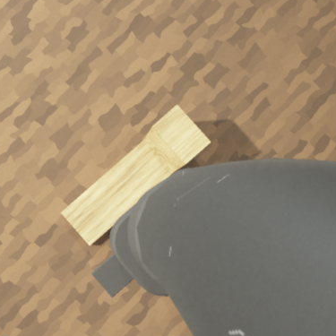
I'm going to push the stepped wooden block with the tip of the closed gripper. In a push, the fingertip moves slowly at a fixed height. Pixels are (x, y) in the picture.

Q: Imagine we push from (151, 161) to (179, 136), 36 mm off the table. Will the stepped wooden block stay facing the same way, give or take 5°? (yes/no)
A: yes
